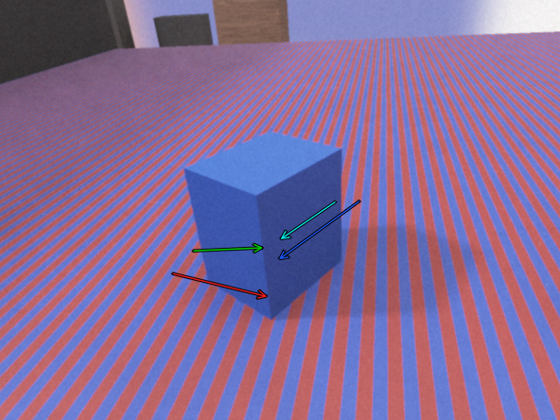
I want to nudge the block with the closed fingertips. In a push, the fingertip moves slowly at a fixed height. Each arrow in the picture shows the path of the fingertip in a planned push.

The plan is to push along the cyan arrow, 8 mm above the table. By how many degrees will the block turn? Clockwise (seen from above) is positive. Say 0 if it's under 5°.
-21
